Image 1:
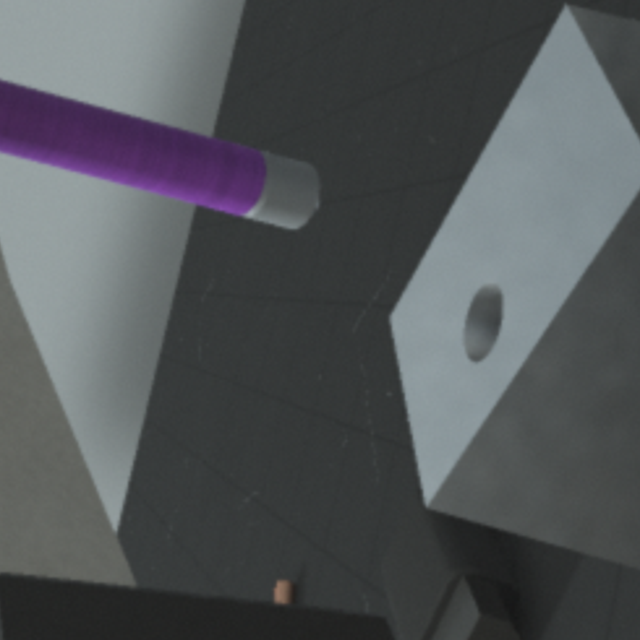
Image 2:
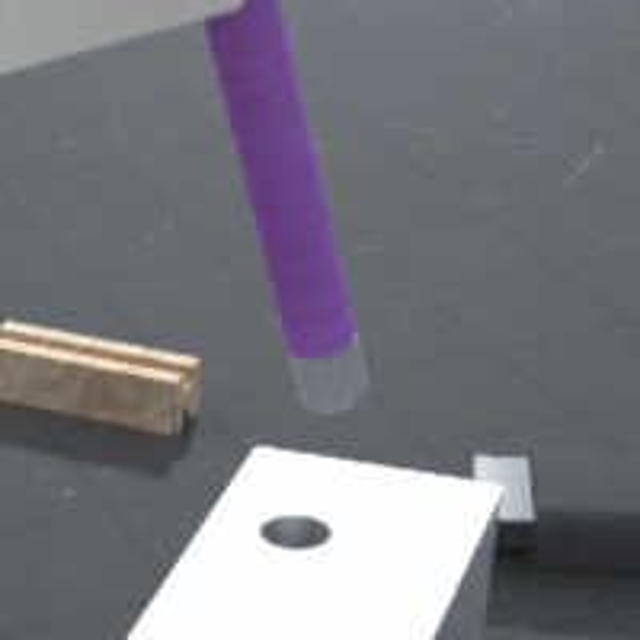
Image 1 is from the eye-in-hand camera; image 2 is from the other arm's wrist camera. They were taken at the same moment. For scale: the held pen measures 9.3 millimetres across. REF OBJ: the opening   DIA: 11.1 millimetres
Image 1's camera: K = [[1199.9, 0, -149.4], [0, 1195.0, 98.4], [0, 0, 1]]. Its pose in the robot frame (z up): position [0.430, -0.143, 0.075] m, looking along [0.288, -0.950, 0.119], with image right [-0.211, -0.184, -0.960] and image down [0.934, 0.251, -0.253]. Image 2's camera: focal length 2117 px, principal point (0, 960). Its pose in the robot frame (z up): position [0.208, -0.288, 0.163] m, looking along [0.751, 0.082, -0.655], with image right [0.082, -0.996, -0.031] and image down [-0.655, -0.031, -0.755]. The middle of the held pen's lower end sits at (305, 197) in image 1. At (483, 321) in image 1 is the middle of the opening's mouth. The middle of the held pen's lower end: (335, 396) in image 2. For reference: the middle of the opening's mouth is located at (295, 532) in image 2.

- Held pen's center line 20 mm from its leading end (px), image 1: (173, 162)
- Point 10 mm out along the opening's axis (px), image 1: (407, 301)
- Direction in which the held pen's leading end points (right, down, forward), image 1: [0.95, 0.25, 0.18]
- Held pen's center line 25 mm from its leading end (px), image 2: (294, 229)
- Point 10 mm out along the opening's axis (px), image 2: (300, 470)
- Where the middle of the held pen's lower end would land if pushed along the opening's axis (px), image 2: (322, 565)
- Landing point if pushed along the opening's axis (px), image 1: (500, 248)

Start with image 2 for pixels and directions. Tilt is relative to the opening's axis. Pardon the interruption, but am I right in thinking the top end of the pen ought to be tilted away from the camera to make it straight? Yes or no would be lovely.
Yes

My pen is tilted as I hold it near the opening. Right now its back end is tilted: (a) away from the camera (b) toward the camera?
b

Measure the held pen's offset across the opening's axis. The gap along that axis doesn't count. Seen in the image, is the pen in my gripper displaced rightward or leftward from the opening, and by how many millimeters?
Rightward, 4.2 mm

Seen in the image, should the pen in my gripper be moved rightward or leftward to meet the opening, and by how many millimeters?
Leftward, 4.2 mm

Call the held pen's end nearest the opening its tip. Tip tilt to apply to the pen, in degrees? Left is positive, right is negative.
+16°

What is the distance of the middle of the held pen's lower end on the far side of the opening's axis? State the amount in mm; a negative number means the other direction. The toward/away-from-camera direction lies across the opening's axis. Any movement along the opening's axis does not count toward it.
-9.2

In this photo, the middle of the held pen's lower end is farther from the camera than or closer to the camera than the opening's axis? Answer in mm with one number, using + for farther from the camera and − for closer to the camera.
-9.2
